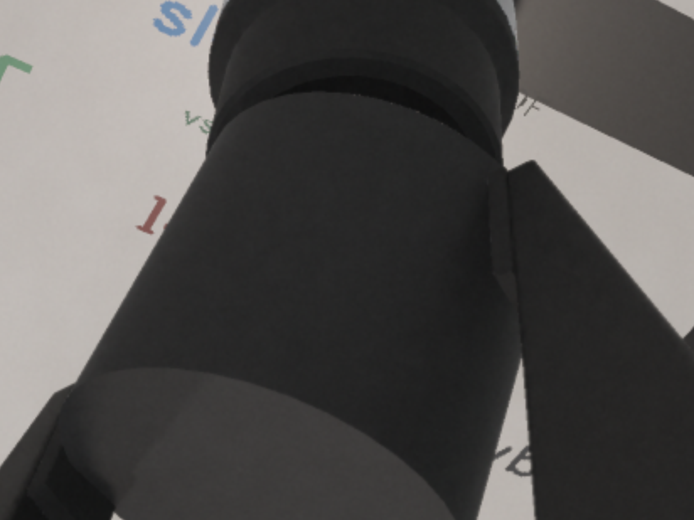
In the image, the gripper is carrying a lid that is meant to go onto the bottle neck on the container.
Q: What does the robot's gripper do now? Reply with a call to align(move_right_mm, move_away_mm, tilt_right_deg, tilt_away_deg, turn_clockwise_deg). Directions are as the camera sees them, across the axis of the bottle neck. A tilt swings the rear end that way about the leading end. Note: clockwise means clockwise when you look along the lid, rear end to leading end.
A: align(-2.6, 0.9, 15, -11, 0)
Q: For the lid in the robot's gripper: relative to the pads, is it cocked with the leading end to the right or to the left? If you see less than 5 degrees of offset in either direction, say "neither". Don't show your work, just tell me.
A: right
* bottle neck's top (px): x=354, y=177
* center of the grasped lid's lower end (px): x=375, y=220
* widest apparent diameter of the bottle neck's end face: 287 px
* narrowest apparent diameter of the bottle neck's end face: 223 px
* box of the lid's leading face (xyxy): [210, 90, 547, 332]
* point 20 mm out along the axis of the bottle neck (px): x=340, y=308
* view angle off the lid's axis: 53.0 degrees
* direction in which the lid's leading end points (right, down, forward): [0.26, -0.63, 0.73]
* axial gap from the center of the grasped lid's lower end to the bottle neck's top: 8.0 mm
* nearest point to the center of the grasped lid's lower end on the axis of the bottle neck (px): x=349, y=225
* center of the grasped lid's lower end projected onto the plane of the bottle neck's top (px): x=378, y=172
